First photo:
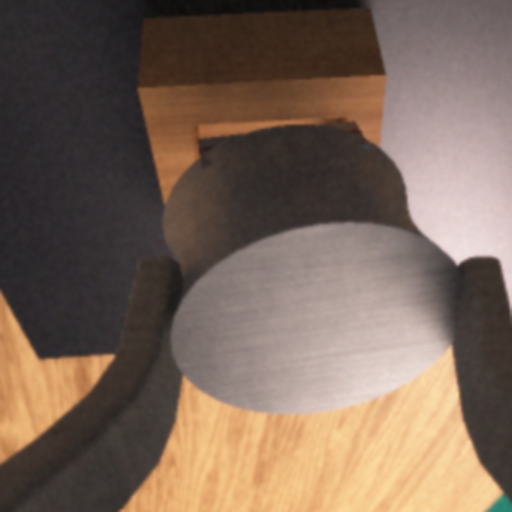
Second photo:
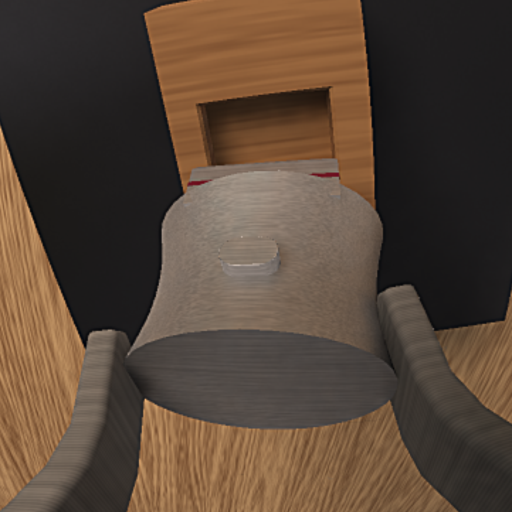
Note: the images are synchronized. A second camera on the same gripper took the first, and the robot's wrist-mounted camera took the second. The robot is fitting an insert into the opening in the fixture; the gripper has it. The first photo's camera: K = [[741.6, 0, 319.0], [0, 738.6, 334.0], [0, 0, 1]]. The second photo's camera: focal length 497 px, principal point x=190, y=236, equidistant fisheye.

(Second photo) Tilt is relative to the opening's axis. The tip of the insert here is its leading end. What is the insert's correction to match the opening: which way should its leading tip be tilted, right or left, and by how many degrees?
Left, 5 degrees
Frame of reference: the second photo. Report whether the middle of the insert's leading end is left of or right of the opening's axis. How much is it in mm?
0.8 mm left
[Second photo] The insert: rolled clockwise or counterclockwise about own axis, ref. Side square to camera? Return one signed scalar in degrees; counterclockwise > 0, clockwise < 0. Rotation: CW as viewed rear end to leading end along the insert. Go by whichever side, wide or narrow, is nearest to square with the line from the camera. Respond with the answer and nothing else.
+10
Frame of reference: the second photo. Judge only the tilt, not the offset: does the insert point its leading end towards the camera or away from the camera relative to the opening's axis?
towards
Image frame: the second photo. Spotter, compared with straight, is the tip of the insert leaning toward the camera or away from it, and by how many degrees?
Toward the camera, 16°
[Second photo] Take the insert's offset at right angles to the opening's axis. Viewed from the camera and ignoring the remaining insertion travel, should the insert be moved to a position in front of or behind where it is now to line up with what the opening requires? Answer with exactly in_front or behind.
in_front
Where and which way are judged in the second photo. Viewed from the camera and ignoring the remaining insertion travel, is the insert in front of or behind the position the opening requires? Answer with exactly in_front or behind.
behind
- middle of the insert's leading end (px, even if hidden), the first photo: x=281, y=196
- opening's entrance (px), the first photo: x=272, y=179
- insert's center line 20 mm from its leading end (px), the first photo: x=301, y=258
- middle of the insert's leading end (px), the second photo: x=272, y=212
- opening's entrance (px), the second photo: x=273, y=158
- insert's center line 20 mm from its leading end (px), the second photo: x=266, y=295
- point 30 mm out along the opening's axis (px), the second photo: x=278, y=230
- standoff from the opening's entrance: 11.4 mm
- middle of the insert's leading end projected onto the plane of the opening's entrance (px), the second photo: x=271, y=187
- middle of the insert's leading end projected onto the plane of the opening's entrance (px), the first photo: x=277, y=152
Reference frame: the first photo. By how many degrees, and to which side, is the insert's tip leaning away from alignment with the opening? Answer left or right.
6 degrees, left
